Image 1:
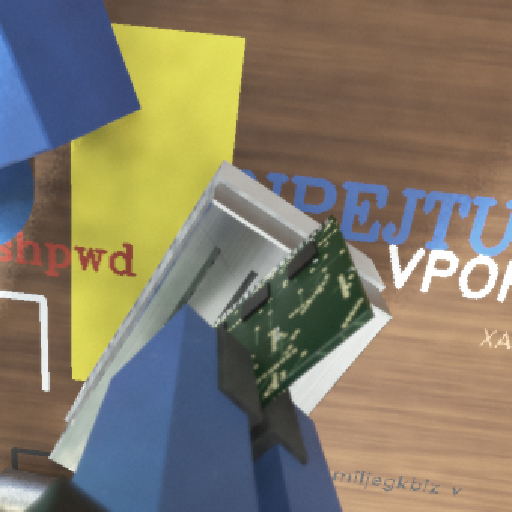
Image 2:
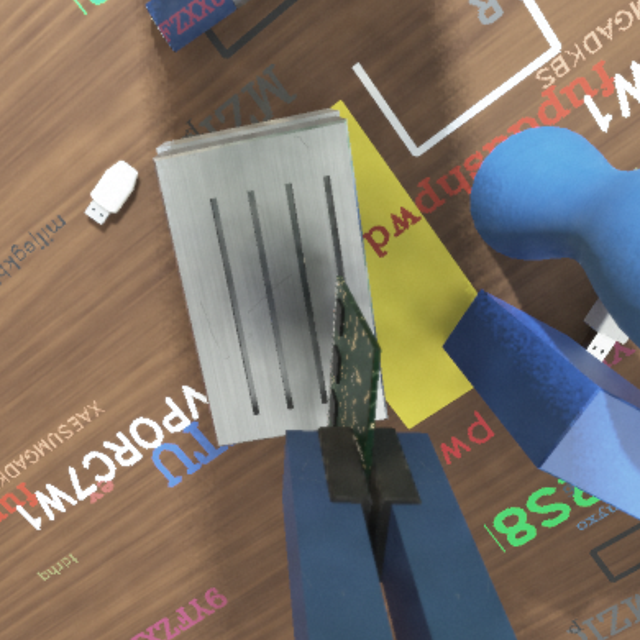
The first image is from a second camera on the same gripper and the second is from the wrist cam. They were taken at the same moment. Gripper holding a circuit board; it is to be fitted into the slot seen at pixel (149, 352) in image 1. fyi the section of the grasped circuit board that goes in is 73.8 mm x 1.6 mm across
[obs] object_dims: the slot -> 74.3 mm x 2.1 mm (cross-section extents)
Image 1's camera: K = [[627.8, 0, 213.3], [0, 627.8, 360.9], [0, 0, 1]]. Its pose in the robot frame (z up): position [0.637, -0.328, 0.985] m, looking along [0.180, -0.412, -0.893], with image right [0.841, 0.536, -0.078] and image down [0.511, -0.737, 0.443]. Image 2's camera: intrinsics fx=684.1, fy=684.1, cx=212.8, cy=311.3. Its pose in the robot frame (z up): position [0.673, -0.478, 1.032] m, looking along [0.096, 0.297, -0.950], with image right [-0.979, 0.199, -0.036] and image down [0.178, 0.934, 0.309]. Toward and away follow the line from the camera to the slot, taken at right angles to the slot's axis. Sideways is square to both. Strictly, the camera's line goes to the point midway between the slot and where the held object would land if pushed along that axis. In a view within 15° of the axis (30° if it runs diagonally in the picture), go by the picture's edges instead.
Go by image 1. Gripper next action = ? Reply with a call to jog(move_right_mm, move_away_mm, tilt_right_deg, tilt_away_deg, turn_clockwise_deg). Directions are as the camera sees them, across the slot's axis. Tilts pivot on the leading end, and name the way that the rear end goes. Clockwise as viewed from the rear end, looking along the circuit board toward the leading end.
jog(-16.6, 22.5, 0, 0, -12)
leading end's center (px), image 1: [223, 317]
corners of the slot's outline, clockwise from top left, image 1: [213, 249], [219, 253], [96, 439], [90, 436]
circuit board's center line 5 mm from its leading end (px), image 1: [222, 325]
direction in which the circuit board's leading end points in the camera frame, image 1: [0.08, -0.44, 0.89]
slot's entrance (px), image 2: [343, 292]
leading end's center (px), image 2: [331, 390]
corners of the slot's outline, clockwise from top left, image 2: [323, 180], [330, 178], [362, 394], [356, 395]
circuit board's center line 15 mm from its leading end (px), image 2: [338, 412]
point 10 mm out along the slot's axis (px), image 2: [348, 301]
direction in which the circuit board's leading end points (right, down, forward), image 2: [0.04, -0.31, 0.95]
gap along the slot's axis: 14 mm
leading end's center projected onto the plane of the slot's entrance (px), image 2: [326, 373]
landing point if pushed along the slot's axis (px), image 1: [226, 299]
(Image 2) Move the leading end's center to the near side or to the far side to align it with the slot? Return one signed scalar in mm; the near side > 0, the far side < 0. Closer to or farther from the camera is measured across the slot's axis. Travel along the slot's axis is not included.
24
